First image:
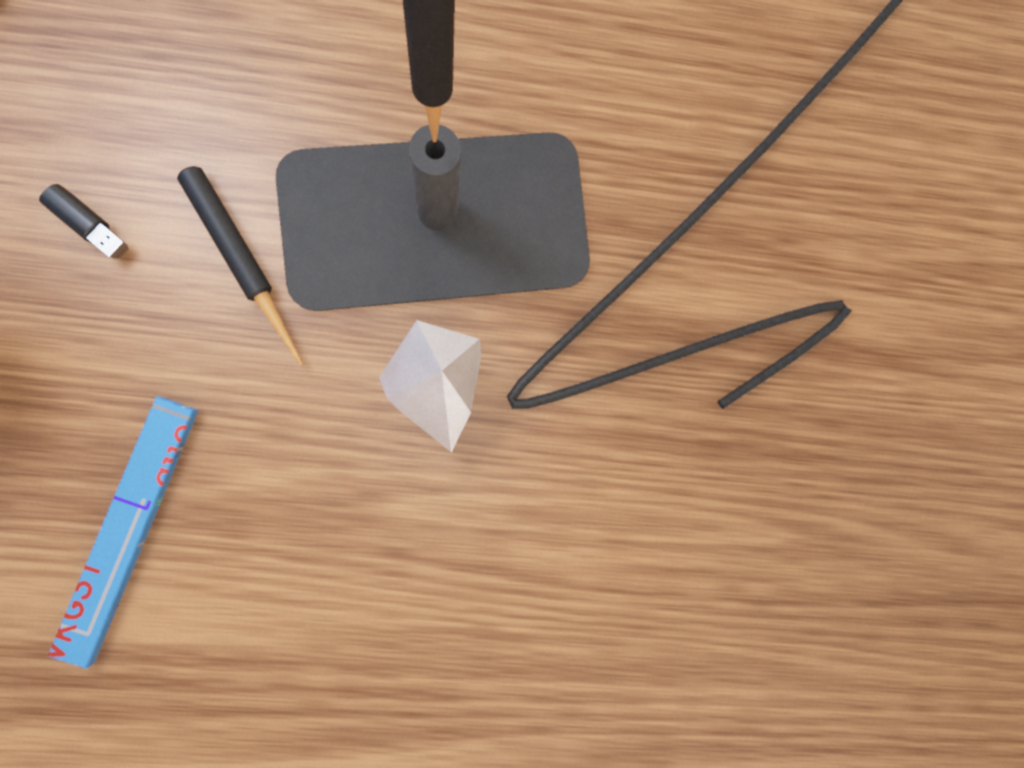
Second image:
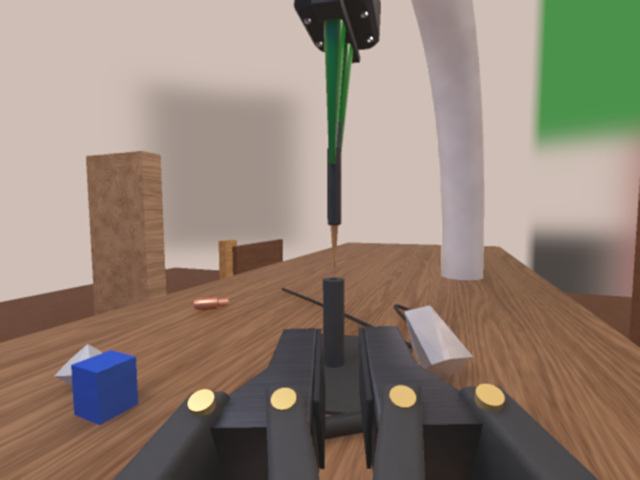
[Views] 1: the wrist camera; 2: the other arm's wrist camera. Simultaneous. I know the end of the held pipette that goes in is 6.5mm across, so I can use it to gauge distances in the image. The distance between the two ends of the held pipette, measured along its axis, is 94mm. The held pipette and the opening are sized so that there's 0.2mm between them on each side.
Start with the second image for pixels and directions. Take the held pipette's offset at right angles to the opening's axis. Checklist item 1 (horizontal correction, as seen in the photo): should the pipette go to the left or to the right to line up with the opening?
Left
